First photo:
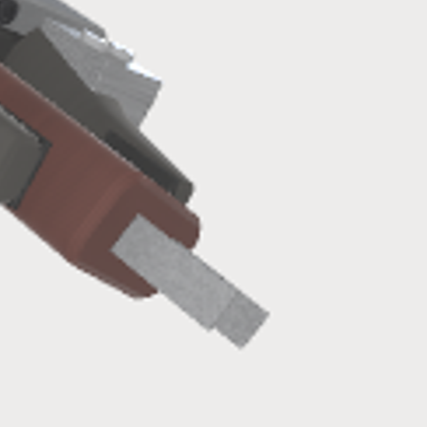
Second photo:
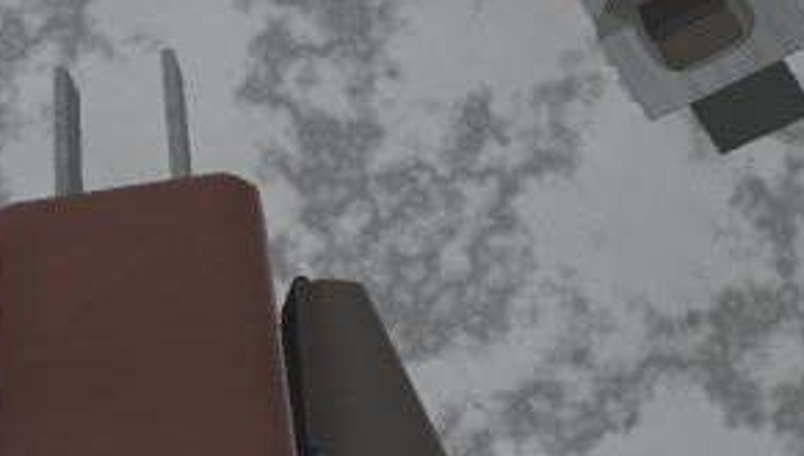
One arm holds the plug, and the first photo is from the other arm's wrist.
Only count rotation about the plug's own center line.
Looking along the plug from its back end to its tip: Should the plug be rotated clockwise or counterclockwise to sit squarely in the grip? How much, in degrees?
clockwise, 12°
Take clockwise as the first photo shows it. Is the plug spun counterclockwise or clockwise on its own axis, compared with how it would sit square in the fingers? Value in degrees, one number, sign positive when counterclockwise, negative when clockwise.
-12
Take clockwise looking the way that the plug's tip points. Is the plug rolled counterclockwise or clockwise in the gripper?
counterclockwise
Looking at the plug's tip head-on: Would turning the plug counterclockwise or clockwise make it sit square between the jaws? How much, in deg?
counterclockwise, 12°
